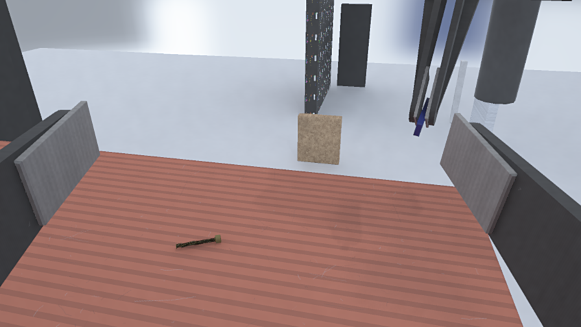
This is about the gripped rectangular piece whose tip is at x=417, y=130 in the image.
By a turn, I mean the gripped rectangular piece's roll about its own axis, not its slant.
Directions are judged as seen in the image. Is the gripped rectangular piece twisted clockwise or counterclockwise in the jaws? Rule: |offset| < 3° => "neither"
clockwise

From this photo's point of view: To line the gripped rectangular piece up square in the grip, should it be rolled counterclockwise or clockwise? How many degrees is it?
counterclockwise, 9°

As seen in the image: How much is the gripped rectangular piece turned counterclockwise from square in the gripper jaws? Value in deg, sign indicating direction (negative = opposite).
-9
